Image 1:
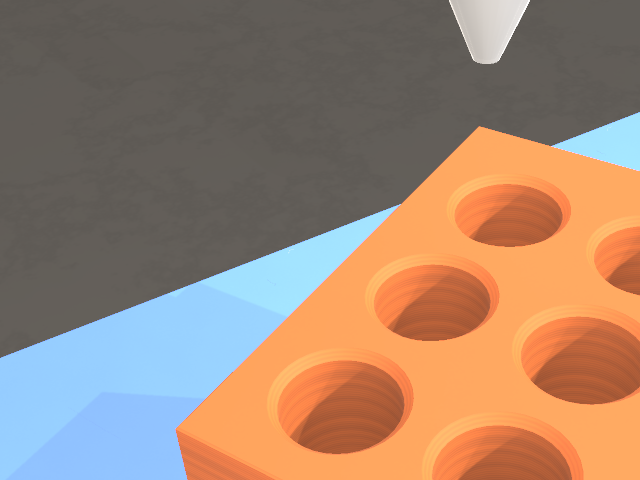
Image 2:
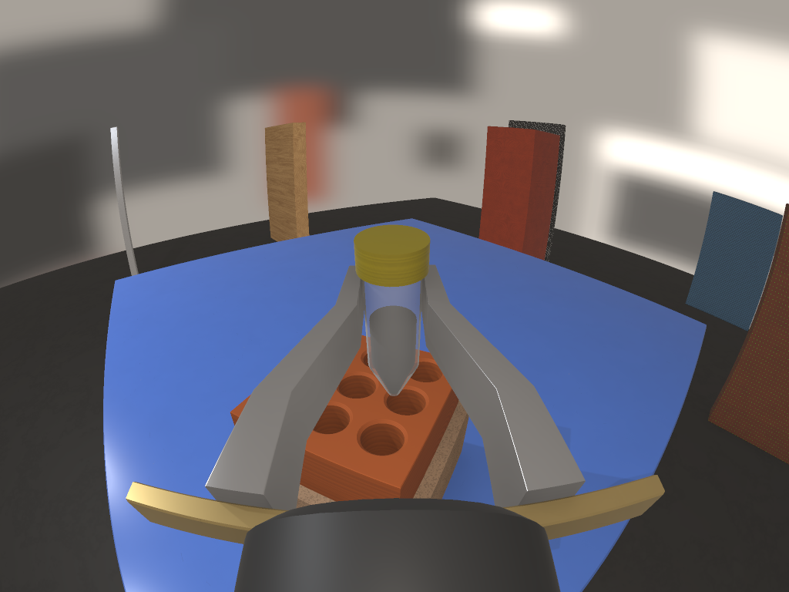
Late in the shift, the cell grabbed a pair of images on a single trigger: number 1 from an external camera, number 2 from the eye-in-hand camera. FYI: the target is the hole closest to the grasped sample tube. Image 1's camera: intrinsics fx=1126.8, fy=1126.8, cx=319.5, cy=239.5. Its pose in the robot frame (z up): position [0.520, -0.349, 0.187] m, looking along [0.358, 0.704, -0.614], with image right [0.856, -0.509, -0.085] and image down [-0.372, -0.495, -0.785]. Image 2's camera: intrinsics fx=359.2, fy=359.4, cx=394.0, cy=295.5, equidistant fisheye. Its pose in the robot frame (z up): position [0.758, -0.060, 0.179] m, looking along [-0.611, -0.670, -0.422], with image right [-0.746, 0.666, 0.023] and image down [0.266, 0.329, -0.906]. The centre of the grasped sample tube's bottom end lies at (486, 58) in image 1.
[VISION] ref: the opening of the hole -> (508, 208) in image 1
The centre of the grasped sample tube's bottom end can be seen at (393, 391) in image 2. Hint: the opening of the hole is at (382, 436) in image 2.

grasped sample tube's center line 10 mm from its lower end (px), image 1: (488, 17)

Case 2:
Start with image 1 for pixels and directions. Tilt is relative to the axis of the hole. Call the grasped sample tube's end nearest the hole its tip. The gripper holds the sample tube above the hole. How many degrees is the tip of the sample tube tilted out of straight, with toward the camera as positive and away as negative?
+7°
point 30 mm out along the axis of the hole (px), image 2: (382, 399)

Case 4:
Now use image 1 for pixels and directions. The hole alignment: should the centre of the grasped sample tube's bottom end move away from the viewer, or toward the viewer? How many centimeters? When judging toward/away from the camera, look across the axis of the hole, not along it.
0.47 cm toward

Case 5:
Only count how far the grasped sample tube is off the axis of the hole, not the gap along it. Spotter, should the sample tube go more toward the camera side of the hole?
Yes
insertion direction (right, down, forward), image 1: [0.08, 0.78, 0.61]
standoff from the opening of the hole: 3.93 cm
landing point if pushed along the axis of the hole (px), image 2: (392, 442)
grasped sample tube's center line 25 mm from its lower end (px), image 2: (393, 356)

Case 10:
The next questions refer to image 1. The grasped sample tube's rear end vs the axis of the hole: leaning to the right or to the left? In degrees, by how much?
2 degrees right

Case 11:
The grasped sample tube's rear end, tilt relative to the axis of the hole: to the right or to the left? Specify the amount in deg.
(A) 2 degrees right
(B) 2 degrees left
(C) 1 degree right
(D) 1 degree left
A
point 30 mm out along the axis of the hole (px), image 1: (510, 104)
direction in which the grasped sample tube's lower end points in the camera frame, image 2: [0.01, 0.84, 0.54]
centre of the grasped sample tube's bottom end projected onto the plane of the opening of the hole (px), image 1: (485, 197)

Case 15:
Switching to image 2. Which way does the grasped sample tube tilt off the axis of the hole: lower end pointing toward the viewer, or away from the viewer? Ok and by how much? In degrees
7 degrees away
